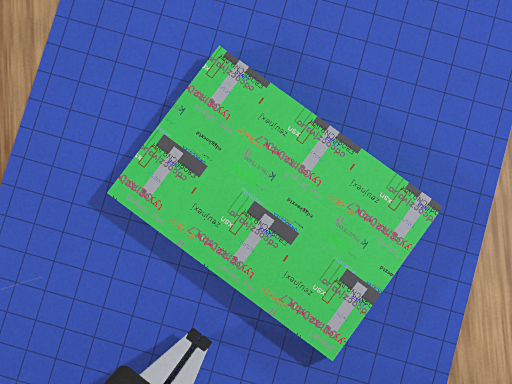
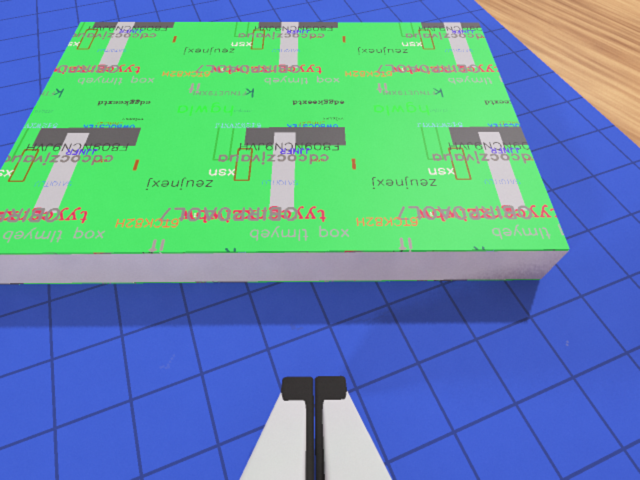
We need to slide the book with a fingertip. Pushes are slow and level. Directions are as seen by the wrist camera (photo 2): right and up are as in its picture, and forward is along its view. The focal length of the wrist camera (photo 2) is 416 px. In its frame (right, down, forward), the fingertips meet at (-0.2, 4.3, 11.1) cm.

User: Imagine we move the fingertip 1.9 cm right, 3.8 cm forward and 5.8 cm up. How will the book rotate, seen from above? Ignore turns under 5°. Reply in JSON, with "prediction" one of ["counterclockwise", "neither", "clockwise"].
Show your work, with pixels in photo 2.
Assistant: The push goes from (314, 401) to (368, 197).
In photo 2, it goes mostly up.
The center of mass is at (277, 132). Projected to the push's height, it's at (276, 127).
The push's line passes right of the center of mass.
Pushing up, right of the center of mass, turns it counterclockwise.
Answer: {"prediction": "counterclockwise"}
